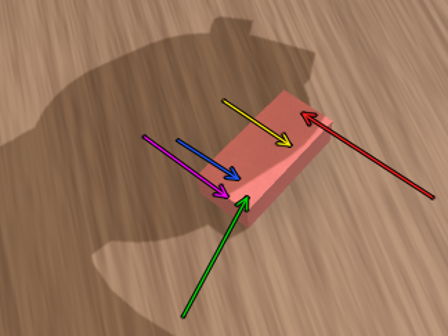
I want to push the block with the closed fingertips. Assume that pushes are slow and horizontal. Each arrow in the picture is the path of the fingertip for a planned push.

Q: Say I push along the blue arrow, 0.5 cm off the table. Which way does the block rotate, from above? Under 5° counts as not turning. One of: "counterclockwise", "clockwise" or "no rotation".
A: counterclockwise

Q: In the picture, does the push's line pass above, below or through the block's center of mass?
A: Below it

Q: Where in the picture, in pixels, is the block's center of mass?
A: (266, 157)

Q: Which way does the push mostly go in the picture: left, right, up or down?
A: right

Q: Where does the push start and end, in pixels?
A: From (177, 140) to (238, 178)
